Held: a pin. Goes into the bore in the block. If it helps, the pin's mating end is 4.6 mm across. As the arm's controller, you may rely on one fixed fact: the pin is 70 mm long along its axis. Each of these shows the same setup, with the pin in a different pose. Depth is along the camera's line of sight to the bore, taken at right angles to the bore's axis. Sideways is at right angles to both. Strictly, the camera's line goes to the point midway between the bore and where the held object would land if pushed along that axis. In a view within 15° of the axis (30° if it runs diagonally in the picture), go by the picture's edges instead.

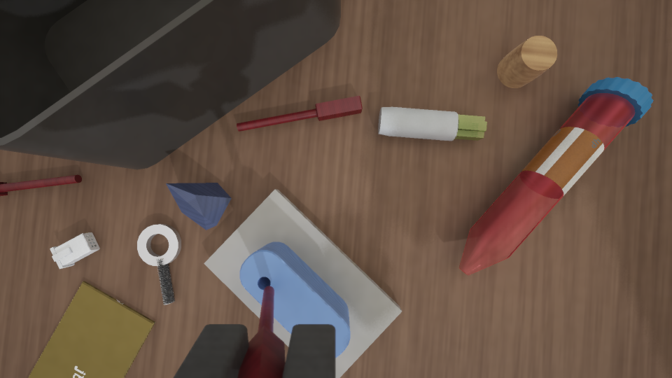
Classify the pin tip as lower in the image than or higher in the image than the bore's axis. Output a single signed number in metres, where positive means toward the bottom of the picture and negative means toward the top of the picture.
0.002
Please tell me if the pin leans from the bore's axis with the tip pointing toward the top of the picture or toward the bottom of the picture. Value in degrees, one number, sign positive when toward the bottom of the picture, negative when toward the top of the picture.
0
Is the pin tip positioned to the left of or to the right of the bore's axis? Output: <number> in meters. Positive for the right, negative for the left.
0.003
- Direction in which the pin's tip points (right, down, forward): [-0.21, 0.03, 0.98]
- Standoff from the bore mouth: 0.004 m

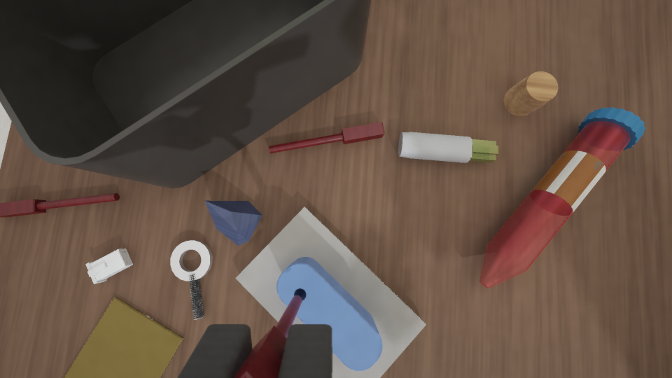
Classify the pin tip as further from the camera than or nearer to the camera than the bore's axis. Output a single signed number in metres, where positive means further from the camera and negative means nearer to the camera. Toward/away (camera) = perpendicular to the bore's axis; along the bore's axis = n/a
0.000
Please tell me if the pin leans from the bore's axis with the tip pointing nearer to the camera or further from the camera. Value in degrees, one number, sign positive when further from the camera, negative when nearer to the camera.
0
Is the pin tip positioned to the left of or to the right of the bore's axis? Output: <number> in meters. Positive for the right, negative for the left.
0.000
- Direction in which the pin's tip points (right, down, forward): [0.00, 0.12, 0.99]
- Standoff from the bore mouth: 0.010 m
